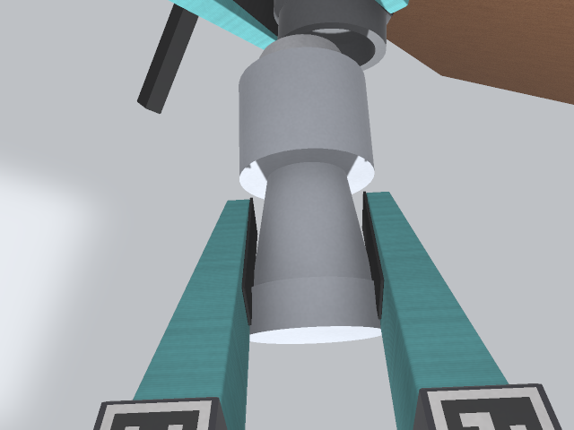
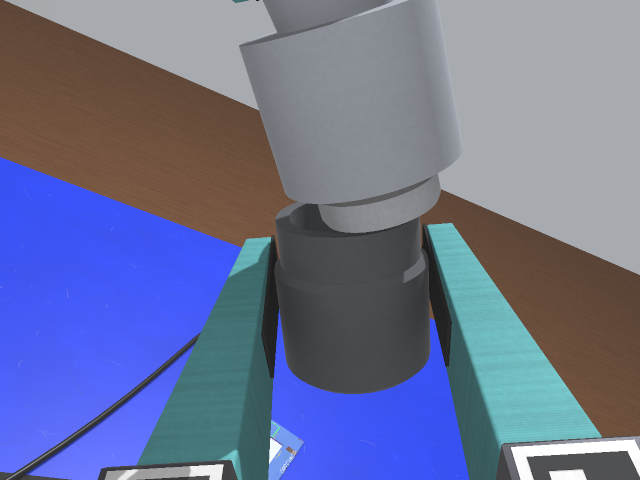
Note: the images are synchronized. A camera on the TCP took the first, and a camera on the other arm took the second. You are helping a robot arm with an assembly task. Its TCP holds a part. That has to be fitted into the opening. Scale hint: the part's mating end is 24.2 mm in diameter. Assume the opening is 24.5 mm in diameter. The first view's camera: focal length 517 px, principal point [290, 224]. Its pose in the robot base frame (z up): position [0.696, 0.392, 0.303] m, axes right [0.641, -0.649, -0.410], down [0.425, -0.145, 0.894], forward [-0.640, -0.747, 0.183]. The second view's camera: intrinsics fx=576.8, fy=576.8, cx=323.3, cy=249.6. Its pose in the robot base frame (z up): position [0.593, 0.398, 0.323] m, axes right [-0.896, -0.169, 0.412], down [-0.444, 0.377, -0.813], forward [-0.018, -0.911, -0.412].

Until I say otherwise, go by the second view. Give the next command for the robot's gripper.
Tilt the part's back end 10.1° to the right and 3.3° away from the viewer, pivoting on its tip. Move the part 7.1 mm to the left and 5.0 mm away from the viewer. Then guide it straight in.
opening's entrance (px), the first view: [331, 51]
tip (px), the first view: [300, 61]
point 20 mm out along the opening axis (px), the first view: [329, 119]
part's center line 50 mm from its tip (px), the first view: [309, 229]
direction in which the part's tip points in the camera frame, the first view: [-0.04, -0.95, 0.32]
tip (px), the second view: [381, 206]
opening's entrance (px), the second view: [346, 212]
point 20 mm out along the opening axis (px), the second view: [339, 115]
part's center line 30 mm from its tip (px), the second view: [343, 54]
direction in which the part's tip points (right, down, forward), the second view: [0.26, 0.88, 0.40]
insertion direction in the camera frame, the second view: [0.09, 0.93, 0.37]
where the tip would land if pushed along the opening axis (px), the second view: [381, 217]
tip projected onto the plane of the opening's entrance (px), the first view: [300, 53]
